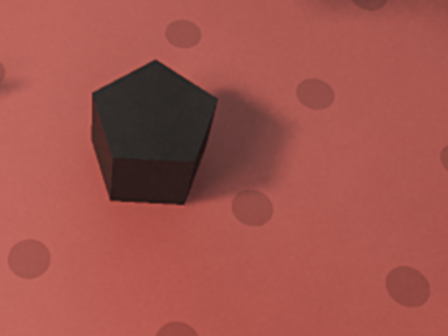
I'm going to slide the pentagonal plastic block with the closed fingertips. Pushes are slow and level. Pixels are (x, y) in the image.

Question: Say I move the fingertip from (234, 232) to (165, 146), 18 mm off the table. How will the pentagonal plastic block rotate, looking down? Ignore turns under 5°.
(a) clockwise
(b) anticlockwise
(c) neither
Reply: c
